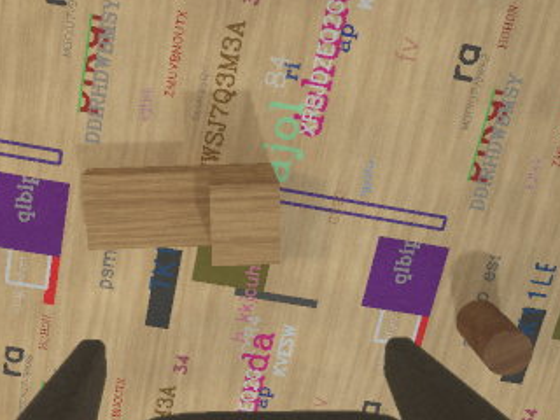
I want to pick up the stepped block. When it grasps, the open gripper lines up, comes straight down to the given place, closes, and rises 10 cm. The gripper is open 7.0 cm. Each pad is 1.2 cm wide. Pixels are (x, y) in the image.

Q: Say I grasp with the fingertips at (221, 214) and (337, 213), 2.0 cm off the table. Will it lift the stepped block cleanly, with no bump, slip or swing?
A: No.
